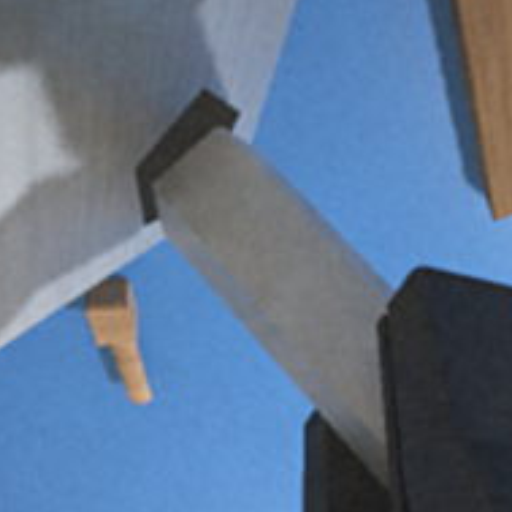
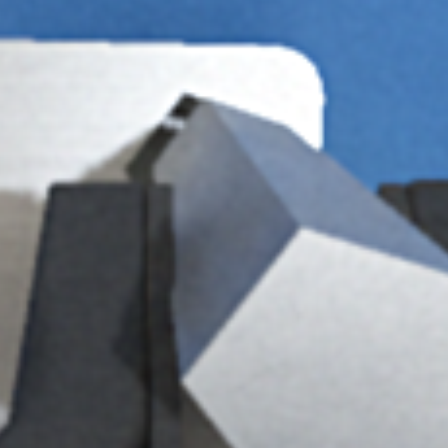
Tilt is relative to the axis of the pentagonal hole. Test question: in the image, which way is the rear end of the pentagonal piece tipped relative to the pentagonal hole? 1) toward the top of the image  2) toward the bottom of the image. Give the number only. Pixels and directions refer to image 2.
2

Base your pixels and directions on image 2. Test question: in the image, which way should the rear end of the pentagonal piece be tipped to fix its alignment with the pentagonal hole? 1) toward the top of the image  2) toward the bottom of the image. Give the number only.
1

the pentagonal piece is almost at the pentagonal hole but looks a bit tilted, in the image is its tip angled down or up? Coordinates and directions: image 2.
its tip is angled up.

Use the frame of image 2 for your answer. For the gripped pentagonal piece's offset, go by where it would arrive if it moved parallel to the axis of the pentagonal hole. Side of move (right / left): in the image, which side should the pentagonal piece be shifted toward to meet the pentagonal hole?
Left
